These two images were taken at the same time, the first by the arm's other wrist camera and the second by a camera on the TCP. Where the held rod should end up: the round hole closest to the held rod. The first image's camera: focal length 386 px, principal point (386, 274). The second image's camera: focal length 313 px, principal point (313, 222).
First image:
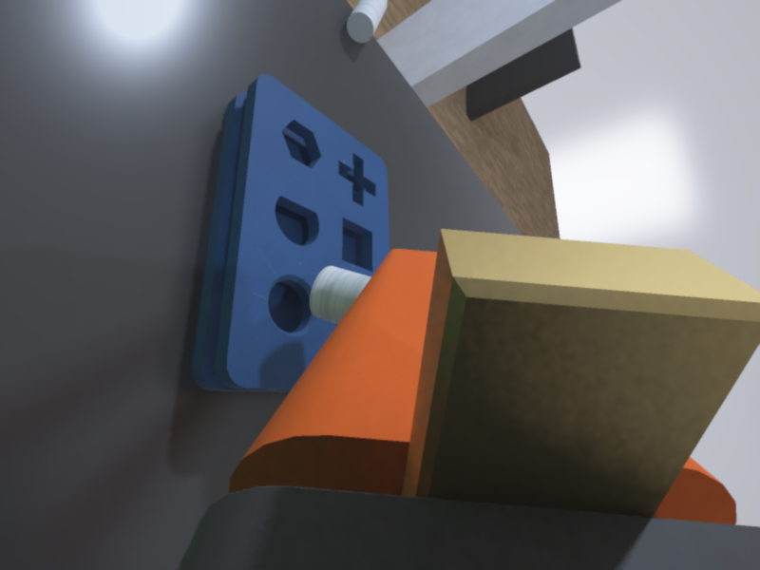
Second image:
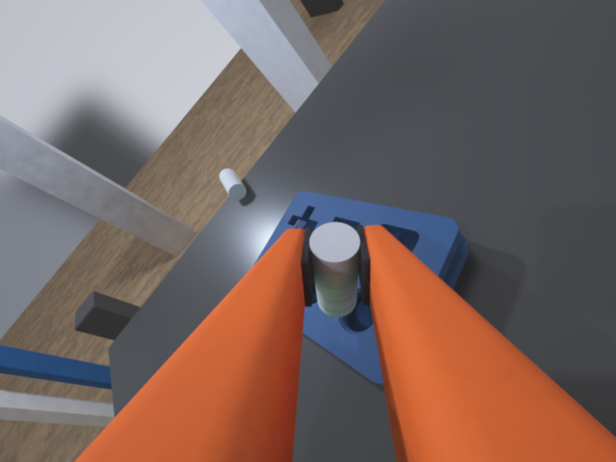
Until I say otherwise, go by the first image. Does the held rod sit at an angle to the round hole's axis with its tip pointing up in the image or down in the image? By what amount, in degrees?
Up, 28°

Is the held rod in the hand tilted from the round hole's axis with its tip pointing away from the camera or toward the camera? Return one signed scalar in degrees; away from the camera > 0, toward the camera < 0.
-12

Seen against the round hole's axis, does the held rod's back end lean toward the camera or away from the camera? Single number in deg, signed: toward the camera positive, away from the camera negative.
-12
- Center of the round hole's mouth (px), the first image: (293, 305)
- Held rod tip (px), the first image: (325, 291)
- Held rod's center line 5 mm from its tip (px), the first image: (339, 296)
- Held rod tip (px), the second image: (336, 298)
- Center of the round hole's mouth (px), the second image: (358, 310)
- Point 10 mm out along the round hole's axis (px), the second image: (346, 302)
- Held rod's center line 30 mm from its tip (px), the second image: (335, 255)
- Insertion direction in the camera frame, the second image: [0.57, 0.50, 0.65]
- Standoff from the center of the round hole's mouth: 14.9 mm
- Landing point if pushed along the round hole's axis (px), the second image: (355, 310)
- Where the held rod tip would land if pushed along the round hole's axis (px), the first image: (292, 300)

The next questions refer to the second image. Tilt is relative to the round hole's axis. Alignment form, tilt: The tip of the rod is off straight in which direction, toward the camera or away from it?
The tip is off straight by 21° away from the camera.

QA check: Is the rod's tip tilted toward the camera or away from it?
The tip is tilted 21° away from the camera.
